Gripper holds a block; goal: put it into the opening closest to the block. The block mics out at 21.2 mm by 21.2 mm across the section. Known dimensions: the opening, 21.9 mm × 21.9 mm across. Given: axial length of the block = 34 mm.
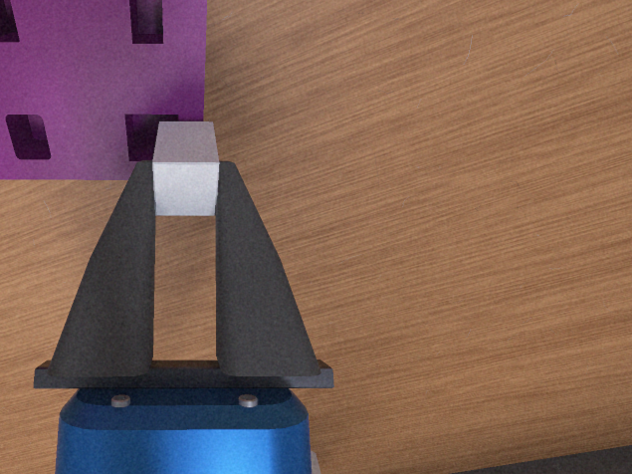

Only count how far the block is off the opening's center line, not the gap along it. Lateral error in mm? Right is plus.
14.1 mm
